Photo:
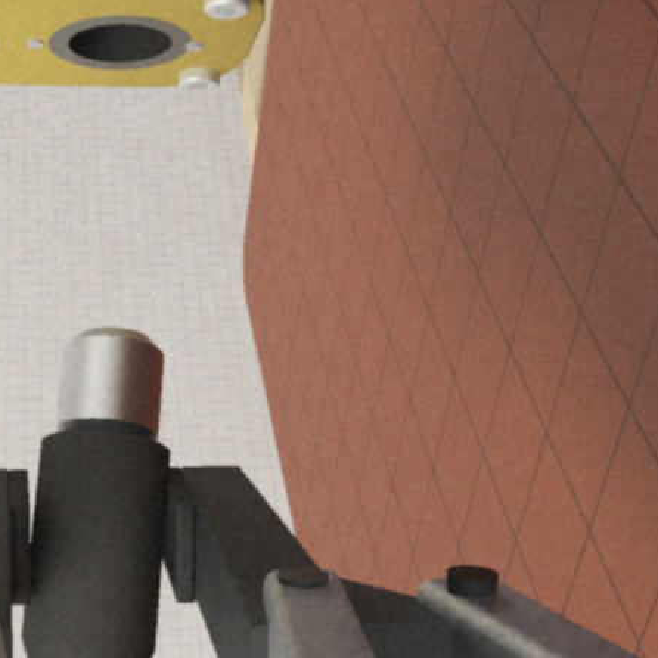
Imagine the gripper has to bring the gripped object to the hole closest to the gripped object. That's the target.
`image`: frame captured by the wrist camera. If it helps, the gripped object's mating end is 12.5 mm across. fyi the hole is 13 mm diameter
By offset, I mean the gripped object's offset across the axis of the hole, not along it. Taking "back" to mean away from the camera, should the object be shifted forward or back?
forward

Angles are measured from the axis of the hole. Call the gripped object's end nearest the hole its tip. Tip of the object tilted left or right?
Right

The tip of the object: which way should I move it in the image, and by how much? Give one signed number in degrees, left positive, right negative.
5°

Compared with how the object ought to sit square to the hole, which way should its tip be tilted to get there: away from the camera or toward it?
Toward it
